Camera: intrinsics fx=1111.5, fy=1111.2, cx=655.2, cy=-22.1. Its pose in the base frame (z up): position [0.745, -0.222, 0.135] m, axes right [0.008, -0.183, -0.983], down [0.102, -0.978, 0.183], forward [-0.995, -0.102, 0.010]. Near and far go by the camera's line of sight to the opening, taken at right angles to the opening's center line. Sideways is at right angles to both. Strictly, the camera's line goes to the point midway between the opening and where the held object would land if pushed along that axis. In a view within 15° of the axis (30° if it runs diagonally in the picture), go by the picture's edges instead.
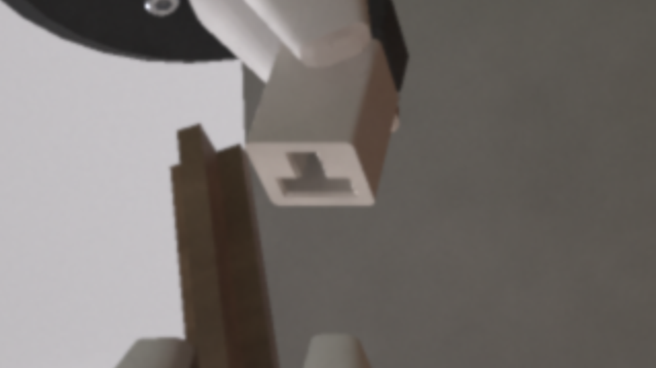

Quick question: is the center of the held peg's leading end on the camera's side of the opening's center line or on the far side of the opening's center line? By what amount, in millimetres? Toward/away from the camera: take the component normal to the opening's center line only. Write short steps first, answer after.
Tip at [201, 148], opening at [311, 175]
Gap along the axis ≈ 3.9 mm
Pushed straight in, it lands at [211, 120]
Its miss has a component of 28.3 px towards the camera
Scale that way ≈ 4.88 px/mm
Offset = 28.3 / 4.88 = 5.8 mm
So: Camera's side, 5.8 mm

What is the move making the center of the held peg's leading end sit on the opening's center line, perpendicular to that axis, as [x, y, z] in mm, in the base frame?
[-6.3, -9.7, -7.4]

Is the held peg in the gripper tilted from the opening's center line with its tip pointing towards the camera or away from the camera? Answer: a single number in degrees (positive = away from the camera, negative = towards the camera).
11

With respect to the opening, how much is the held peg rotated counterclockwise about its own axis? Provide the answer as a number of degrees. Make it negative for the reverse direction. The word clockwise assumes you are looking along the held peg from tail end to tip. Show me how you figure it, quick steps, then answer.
Across its tip, its midline runs from [165, 160] to [236, 136]
Matched to the opening, that would run from [165, 159] to [236, 137]
So it's rolled about 2° counterclockwise
So: 2

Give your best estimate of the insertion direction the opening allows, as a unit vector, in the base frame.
[-0.77, 0.62, -0.15]

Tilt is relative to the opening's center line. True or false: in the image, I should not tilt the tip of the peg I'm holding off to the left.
True

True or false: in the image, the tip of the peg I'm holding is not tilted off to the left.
False

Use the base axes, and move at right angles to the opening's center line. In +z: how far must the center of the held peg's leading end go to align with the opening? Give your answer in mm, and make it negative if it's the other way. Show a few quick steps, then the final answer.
Move right ≈ 12.4 mm, along [-0.24, -0.49, -0.84]
Move away from the camera ≈ 5.8 mm, along [-0.59, -0.61, 0.53]
z: 12.4 × -0.84 + 5.8 × 0.53 = -7.3 mm
So: -7.3

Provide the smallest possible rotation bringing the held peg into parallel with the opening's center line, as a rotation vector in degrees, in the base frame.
[-14, -18, 1]

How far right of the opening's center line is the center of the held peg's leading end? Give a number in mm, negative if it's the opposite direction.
-12.4

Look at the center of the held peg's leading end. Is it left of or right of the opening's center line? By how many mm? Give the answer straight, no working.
Left, 12.4 mm

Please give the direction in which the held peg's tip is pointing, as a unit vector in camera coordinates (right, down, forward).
[-0.36, -0.64, 0.68]

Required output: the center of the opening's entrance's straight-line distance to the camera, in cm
14.1 cm

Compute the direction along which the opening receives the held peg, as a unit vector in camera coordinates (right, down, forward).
[0.02, -0.71, 0.71]
